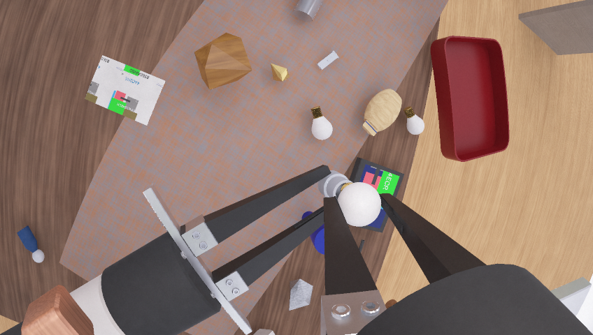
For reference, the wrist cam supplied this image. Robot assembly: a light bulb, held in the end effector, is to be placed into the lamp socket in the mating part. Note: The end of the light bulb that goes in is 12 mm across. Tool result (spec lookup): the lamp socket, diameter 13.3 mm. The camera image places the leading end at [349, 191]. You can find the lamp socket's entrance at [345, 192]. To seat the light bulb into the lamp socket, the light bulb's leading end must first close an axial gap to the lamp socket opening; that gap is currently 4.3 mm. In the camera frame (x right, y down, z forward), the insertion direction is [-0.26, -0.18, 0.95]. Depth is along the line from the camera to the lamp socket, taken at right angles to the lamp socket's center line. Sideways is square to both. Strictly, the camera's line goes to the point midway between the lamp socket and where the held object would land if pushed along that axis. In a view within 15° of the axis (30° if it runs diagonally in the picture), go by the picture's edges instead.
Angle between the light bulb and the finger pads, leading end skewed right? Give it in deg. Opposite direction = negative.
0

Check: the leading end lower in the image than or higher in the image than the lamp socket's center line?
higher

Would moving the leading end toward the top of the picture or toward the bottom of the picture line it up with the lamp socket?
down

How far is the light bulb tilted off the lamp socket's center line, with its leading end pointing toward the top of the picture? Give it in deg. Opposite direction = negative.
8

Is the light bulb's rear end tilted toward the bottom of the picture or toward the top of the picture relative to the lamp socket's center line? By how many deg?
down, 8°

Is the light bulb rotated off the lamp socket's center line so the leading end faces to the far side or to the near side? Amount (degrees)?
far side, 10°

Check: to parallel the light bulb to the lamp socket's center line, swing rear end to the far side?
yes

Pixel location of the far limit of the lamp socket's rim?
[352, 197]

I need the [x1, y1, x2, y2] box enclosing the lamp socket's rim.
[335, 182, 354, 202]

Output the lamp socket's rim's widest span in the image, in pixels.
21 px

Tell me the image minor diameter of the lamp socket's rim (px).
18 px

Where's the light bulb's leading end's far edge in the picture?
[356, 195]

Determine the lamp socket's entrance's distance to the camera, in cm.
19.8 cm

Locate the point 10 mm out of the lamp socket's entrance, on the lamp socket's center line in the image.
[351, 197]

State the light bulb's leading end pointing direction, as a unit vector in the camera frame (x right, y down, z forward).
[-0.04, -0.20, 0.98]

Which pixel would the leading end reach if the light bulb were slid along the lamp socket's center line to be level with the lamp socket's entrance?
[346, 189]
